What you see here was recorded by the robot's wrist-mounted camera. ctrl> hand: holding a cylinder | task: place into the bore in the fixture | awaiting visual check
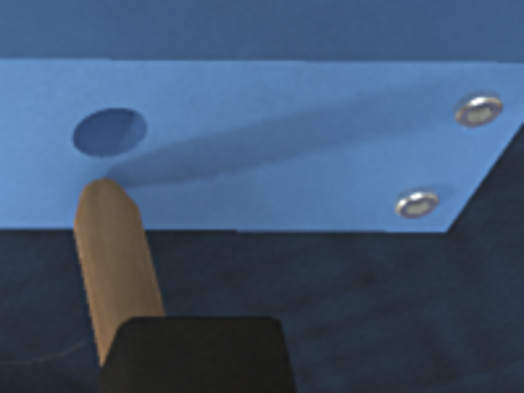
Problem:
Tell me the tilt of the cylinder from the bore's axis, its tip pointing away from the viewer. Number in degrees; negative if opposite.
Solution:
+9.2

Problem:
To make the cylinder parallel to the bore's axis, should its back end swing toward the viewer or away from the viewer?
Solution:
Away

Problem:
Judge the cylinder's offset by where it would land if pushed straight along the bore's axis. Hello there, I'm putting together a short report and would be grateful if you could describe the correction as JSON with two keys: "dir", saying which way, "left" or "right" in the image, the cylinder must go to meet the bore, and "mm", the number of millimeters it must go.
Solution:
{"dir": "right", "mm": 1.6}

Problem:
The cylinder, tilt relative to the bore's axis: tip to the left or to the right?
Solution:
Left

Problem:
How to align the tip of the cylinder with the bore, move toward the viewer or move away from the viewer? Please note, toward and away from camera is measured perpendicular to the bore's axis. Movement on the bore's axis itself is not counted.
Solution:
Toward

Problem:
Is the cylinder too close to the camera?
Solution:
No.

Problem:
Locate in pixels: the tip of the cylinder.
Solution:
(100, 194)

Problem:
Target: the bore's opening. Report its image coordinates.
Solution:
(109, 133)

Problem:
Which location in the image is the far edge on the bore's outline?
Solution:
(112, 156)

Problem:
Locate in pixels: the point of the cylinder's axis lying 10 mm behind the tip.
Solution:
(116, 262)

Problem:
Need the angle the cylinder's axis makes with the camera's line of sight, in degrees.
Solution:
42.9

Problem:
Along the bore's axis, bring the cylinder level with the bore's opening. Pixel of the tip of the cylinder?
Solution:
(99, 180)
